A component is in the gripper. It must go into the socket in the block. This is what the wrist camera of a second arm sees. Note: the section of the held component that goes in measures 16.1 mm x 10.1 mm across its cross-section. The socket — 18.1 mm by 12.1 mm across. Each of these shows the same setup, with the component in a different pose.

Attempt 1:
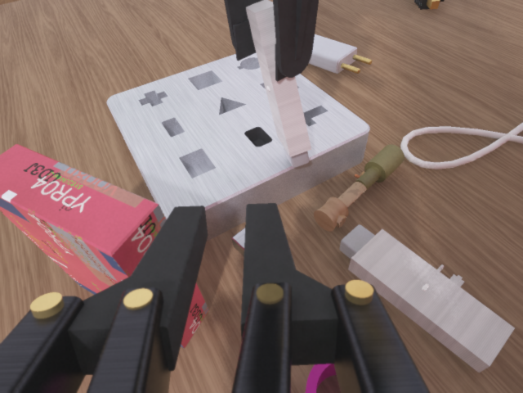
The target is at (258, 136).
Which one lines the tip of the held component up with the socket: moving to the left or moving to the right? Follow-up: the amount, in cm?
left, 2.26 cm

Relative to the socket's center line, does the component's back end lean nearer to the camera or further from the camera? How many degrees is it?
further, 11°

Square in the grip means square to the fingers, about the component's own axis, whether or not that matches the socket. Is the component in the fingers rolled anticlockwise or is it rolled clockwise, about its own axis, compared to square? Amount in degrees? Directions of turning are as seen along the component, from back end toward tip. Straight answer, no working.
clockwise, 27°
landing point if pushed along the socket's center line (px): (297, 163)
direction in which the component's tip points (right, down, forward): [0.25, 0.76, 0.60]

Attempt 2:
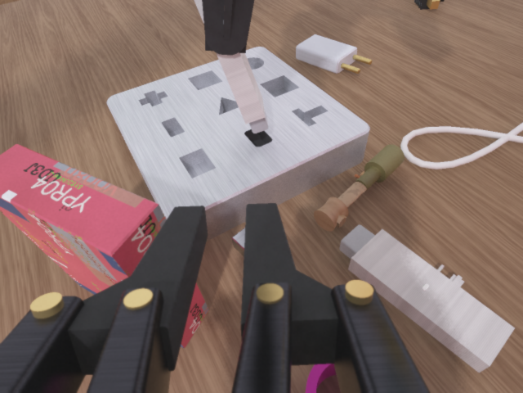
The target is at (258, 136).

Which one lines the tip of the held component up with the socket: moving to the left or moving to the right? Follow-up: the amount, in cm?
left, 0.20 cm

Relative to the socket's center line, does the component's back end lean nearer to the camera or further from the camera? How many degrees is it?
further, 8°

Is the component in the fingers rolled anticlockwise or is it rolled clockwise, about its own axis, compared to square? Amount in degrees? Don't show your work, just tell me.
anticlockwise, 3°
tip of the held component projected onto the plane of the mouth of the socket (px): (261, 135)
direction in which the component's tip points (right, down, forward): [0.33, 0.70, 0.64]

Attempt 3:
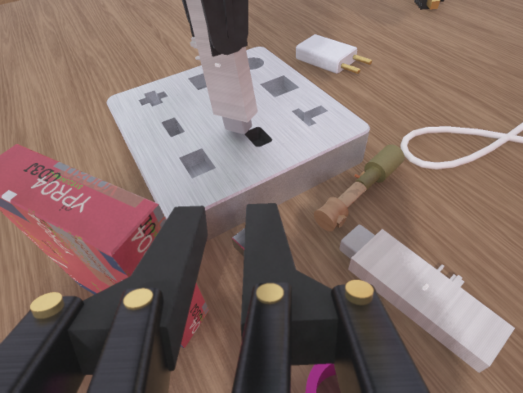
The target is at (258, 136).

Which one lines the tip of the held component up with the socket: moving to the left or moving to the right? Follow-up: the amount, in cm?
right, 1.15 cm

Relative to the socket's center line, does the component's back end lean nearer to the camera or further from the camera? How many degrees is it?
further, 4°

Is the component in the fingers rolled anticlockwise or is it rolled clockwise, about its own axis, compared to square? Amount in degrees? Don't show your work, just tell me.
anticlockwise, 30°
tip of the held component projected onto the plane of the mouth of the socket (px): (239, 130)
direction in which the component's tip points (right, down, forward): [0.12, 0.69, 0.71]

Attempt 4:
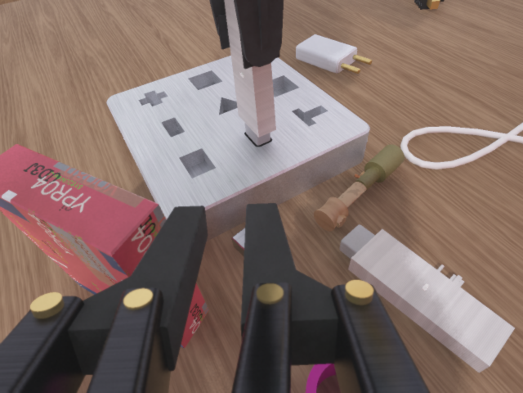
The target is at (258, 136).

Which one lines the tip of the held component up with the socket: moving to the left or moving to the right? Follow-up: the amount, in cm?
0.00 cm

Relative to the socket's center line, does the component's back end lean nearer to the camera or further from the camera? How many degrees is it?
0°

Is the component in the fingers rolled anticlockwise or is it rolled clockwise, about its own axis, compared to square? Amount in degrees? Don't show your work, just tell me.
0°
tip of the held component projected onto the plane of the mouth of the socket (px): (258, 136)
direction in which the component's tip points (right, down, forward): [0.06, 0.65, 0.76]

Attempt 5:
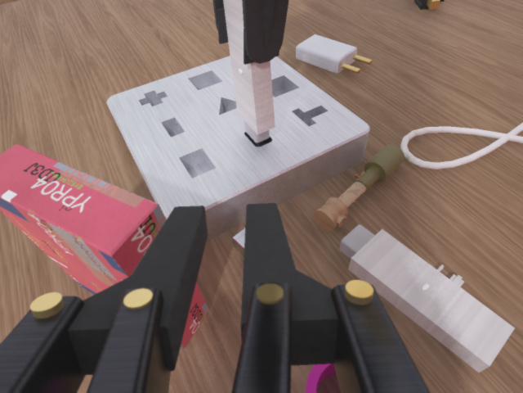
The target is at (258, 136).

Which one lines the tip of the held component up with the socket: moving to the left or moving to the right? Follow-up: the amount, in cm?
right, 0.05 cm

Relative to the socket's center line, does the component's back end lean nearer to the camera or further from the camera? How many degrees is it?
0°

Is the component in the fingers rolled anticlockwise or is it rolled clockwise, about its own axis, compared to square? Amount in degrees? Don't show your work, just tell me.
clockwise, 2°
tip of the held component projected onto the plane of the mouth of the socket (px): (257, 135)
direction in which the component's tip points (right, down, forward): [0.06, 0.65, 0.75]

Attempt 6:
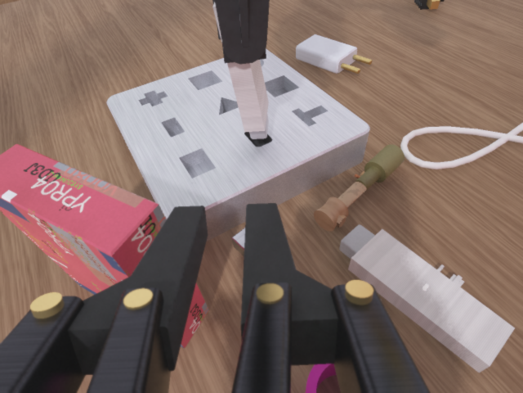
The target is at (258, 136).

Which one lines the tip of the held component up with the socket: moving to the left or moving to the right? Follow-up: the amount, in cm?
left, 0.16 cm

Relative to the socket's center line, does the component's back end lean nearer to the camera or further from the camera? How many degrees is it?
nearer, 3°

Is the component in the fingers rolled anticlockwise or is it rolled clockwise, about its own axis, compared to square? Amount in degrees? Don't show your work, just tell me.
clockwise, 17°
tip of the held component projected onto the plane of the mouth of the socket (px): (260, 135)
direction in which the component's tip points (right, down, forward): [0.16, 0.60, 0.78]
